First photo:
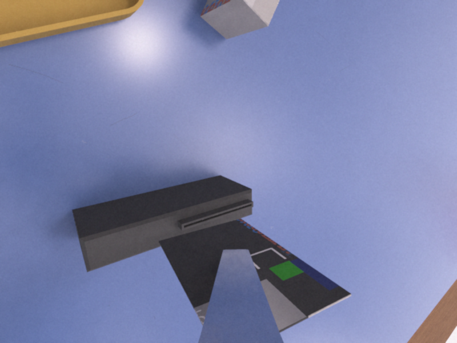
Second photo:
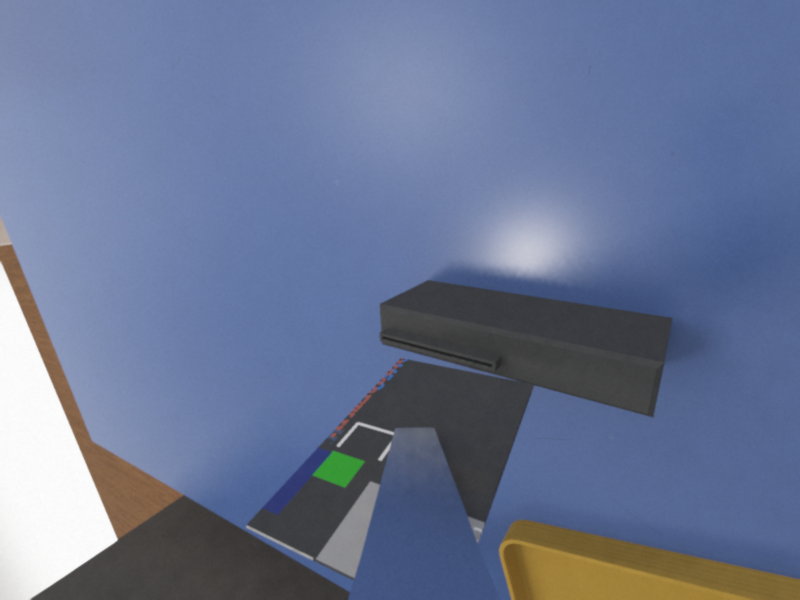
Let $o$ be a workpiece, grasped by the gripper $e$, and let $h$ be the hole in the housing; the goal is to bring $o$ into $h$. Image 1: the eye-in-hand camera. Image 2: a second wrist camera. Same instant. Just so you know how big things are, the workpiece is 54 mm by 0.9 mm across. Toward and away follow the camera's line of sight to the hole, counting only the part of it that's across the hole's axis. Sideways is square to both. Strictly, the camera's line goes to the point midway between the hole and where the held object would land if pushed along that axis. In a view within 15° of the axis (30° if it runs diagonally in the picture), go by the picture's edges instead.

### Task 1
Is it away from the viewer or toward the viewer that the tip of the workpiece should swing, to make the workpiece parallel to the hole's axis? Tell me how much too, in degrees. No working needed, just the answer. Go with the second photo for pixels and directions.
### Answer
toward, 2°
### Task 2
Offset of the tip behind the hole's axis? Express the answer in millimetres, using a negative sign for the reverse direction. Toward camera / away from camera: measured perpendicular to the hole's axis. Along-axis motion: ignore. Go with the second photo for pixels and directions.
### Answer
-13
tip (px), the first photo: (202, 229)
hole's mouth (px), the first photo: (220, 214)
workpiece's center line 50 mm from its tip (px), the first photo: (242, 270)
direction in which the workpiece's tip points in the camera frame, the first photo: [-0.45, -0.18, 0.88]
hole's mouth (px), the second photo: (432, 350)
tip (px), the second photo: (462, 370)
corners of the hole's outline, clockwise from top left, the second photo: (383, 336), (489, 364), (489, 366), (384, 339)
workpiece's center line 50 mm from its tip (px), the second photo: (405, 458)
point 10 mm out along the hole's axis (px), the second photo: (420, 360)
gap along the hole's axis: 10 mm
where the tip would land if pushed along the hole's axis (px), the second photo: (473, 360)
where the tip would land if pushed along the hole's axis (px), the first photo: (195, 223)
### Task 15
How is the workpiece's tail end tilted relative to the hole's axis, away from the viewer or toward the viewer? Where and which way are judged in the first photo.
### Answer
toward
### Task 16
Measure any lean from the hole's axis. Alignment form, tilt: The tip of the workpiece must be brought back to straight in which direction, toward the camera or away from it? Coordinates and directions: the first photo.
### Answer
The tip must be brought back 8° toward the camera.
